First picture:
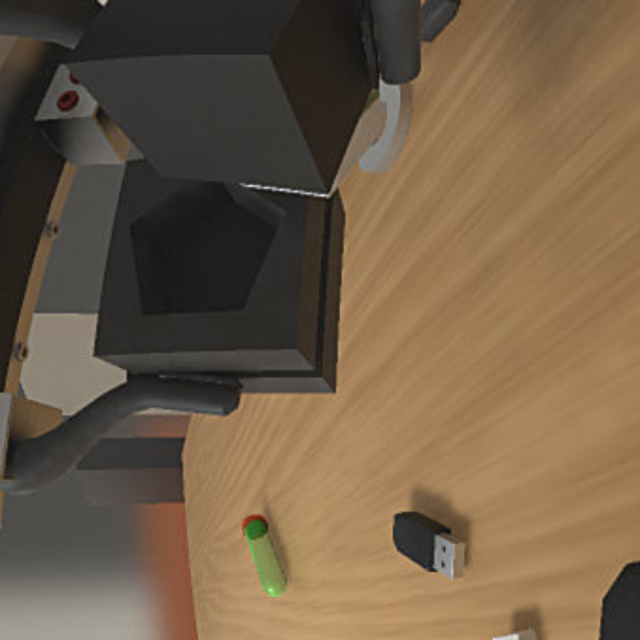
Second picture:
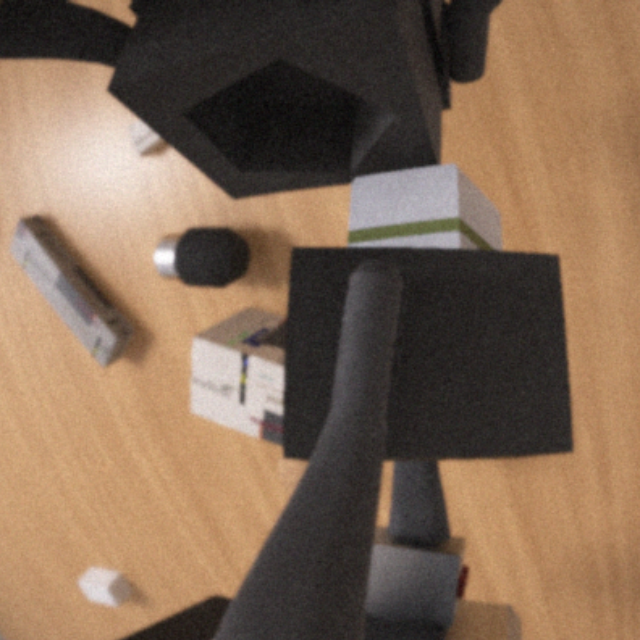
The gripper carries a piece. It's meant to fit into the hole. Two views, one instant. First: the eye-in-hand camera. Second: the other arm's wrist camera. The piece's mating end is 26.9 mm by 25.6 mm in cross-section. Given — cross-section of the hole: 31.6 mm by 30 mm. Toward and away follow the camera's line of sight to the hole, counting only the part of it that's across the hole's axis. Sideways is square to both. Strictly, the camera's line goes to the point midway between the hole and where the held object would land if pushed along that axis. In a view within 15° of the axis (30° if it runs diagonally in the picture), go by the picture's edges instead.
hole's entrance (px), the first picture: [199, 242]
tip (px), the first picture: [307, 141]
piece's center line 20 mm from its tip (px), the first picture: [276, 67]
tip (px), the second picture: [420, 203]
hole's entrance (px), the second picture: [288, 130]
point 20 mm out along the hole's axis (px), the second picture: [271, 251]
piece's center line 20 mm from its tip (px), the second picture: [420, 311]
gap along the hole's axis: 5.0 mm
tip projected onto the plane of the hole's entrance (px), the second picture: [421, 178]
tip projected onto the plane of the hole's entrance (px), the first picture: [312, 155]
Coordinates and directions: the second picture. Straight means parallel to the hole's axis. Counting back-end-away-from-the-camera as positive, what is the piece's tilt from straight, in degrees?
-4.4 degrees
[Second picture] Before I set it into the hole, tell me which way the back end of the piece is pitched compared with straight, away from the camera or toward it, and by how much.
Toward the camera by 4.4°
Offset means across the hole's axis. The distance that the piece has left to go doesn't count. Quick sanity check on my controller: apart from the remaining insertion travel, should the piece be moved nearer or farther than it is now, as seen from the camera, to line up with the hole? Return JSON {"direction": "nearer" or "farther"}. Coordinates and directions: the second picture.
{"direction": "nearer"}
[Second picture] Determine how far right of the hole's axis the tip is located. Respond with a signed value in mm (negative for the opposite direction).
22.3
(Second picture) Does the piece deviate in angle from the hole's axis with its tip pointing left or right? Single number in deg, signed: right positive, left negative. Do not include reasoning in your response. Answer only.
-0.8
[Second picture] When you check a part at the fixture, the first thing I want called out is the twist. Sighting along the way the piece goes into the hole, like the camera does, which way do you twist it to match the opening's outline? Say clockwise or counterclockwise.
counterclockwise
